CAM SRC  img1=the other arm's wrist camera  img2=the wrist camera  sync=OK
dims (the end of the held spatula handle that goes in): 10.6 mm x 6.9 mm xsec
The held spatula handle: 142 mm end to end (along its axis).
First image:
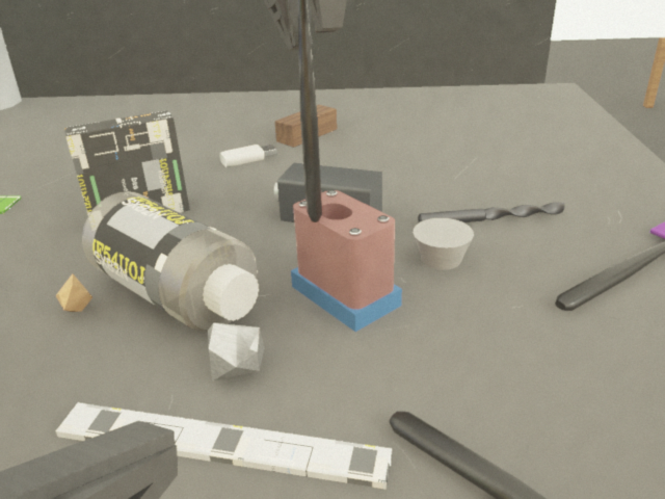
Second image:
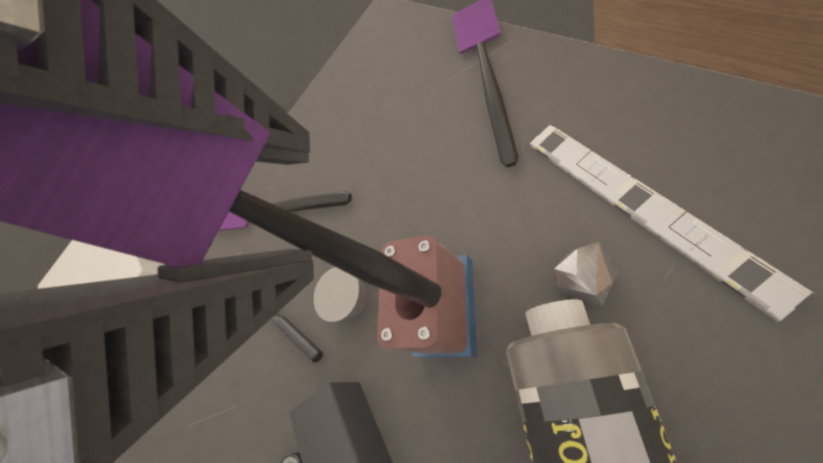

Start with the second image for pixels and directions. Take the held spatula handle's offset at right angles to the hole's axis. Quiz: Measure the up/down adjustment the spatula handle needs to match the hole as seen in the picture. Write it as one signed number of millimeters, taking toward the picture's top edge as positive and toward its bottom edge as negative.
-5.0 mm

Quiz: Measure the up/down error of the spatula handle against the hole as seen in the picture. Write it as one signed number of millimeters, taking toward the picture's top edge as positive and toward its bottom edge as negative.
+5.0 mm

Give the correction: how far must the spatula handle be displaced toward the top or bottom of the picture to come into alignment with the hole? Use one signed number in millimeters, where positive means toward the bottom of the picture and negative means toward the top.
+5.0 mm

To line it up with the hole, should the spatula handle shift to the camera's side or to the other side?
the other side

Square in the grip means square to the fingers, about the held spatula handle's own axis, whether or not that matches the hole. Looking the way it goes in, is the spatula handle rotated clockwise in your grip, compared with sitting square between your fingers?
Yes

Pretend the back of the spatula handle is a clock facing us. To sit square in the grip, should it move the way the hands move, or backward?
It should move backward, 15.2°.

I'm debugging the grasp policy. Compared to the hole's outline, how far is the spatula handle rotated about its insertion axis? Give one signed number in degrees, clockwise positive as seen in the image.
25.8°

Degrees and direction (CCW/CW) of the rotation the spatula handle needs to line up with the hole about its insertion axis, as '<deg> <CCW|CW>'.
25.8 CCW
